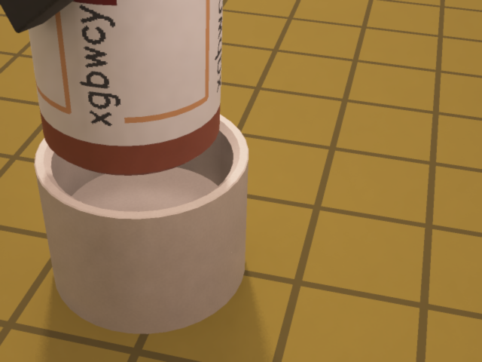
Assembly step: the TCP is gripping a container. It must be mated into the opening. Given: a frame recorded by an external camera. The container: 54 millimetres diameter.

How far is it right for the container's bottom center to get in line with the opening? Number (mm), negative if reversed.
3

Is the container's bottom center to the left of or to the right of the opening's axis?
Left

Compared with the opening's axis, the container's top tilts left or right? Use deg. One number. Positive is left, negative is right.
-1

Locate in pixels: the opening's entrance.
(142, 150)

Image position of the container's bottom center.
(133, 128)

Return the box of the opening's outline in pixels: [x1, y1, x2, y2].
[50, 104, 233, 207]

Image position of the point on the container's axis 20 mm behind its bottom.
(129, 71)

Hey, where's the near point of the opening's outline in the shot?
(147, 206)

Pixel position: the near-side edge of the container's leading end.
(136, 175)

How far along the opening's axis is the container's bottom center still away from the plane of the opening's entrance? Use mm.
8 mm

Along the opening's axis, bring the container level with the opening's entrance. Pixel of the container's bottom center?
(134, 149)

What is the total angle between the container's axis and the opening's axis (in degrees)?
1
